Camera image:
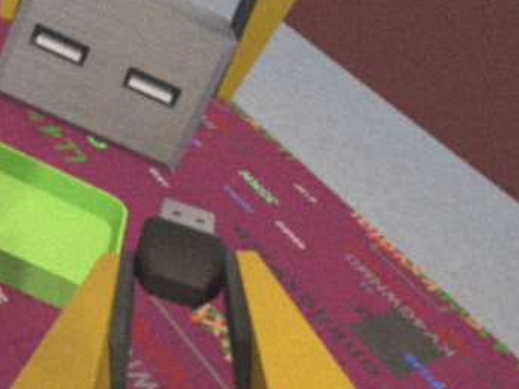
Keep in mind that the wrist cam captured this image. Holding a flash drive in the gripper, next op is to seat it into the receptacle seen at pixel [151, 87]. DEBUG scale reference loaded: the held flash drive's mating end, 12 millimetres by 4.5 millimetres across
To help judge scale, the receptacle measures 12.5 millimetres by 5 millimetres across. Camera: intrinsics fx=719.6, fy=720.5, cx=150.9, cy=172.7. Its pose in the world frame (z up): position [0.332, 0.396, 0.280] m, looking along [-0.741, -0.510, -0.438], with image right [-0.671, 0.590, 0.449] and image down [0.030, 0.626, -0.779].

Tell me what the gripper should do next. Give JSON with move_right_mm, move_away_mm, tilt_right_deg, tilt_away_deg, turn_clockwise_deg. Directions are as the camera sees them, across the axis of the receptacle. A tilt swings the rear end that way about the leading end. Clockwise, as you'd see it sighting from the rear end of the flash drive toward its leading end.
{"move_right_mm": -8.1, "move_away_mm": -28.9, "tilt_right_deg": 5, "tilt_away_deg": -4, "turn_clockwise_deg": 7}
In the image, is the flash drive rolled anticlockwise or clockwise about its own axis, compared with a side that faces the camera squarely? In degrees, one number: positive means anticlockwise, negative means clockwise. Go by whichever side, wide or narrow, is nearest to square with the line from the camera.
-11
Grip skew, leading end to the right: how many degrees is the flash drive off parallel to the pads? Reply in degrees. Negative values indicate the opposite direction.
5
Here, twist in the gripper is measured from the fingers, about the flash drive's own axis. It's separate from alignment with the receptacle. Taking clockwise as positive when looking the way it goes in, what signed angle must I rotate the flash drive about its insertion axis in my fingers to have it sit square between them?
-19°
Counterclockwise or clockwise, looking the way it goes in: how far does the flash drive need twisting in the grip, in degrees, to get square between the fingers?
counterclockwise, 19 degrees
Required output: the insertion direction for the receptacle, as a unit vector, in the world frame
[-0.72, -0.68, -0.13]
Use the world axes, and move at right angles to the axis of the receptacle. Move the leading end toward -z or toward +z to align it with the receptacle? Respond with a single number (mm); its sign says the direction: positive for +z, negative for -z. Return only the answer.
21.9
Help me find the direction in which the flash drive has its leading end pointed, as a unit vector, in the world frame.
[-0.76, -0.65, -0.03]
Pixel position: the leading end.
(186, 213)
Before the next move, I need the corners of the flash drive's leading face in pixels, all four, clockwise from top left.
(164, 197), (215, 213), (208, 230), (158, 213)
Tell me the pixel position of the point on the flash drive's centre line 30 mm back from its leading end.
(175, 286)
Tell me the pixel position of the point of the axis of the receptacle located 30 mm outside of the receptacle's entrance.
(146, 127)
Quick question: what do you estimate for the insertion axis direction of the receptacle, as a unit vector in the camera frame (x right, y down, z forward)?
[0.03, -0.34, 0.94]
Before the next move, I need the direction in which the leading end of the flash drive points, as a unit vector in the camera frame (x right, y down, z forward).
[0.12, -0.40, 0.91]
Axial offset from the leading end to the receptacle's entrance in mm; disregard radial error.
Unclear from nearly end-on: roughly 0 to 9 mm. A side view would help.
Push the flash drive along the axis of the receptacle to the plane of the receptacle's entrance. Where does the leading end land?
(186, 212)
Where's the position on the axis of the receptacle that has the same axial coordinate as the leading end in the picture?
(151, 88)
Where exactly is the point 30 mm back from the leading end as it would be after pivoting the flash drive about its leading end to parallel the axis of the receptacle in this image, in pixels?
(189, 276)
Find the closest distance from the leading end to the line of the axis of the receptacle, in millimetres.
30.0 mm
